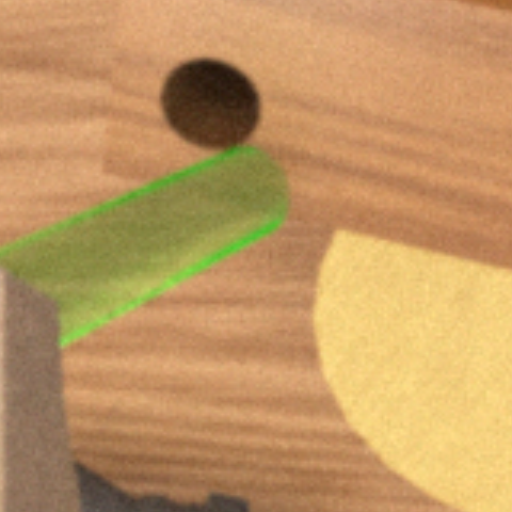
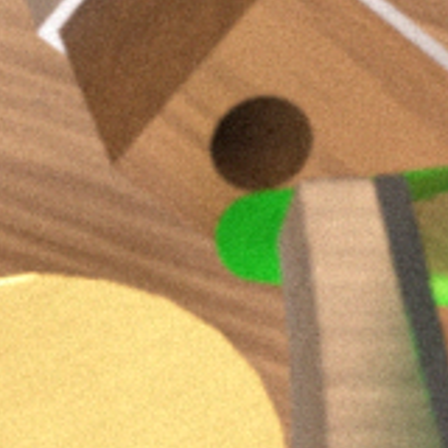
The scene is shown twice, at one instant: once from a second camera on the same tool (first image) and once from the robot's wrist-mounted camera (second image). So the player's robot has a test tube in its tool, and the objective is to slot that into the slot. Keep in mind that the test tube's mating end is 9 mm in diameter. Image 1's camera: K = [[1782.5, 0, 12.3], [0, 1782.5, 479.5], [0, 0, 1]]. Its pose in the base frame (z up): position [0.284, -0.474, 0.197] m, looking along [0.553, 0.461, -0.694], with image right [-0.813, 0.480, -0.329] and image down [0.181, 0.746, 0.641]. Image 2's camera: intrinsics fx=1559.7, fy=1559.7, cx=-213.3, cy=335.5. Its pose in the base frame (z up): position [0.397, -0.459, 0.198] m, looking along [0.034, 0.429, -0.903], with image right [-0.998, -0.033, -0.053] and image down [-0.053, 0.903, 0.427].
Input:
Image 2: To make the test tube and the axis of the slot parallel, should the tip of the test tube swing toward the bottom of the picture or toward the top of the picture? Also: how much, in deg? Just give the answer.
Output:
22 deg up
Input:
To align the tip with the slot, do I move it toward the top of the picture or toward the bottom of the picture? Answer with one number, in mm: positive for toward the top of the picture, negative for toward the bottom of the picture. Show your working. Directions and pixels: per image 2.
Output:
Tip at [258, 237], slot at [260, 144]
Gap along the axis ≈ 2.2 mm
Pushed straight in, it lands at [254, 229]
Its miss has a component of 85.7 px toward the bottom of the picture
Scale that way ≈ 9.59 px/mm
Offset = 85.7 / 9.59 = 8.9 mm
Final answer: 8.9
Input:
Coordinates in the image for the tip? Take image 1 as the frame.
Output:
[250, 191]
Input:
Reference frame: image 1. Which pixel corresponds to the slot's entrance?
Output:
[210, 104]
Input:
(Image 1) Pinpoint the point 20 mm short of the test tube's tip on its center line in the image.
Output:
[158, 235]
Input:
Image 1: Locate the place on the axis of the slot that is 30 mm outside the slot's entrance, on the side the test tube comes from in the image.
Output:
[121, 280]
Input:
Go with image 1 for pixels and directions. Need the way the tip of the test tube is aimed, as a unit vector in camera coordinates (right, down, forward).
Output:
[0.51, -0.33, 0.79]
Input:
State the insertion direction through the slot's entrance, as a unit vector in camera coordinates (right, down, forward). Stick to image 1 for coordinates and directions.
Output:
[0.33, -0.64, 0.69]
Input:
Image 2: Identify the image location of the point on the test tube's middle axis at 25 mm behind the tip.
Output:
[326, 236]
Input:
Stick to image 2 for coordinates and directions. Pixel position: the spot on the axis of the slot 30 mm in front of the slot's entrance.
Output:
[343, 261]
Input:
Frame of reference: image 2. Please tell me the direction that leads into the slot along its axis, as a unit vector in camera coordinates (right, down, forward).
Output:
[0.05, -0.43, 0.90]
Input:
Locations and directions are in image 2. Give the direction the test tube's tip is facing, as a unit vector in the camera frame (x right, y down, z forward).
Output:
[0.08, -0.06, 1.00]
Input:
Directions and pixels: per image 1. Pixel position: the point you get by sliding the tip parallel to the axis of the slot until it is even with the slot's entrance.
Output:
[256, 179]
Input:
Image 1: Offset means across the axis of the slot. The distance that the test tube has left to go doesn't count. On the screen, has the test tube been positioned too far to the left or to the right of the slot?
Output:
It has been positioned too far to the right.
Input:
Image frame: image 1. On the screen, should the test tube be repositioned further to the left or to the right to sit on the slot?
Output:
It should be repositioned further to the left.
